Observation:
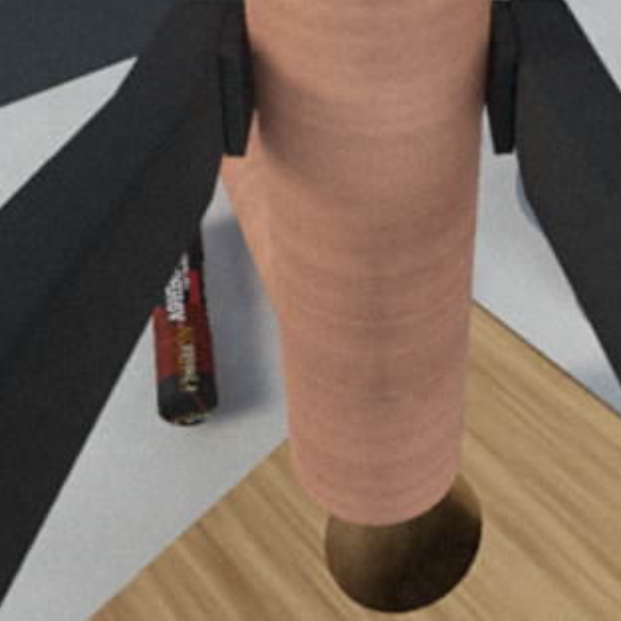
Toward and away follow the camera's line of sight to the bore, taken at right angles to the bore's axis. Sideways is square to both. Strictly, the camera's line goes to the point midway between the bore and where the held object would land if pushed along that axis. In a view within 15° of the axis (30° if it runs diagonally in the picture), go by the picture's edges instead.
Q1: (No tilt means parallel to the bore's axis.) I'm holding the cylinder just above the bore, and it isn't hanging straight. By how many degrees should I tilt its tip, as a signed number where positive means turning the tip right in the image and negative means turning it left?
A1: 14.7°
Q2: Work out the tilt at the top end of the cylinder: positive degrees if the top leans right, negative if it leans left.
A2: +14.7°
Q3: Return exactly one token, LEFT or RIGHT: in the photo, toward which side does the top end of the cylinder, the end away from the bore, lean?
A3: RIGHT
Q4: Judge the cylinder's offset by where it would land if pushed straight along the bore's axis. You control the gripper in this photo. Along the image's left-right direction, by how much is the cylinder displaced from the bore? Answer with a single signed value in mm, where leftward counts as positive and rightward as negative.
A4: -2 mm
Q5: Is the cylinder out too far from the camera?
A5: No
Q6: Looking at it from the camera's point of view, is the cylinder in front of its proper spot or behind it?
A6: front
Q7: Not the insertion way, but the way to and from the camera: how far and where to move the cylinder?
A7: 12 mm farther from the camera
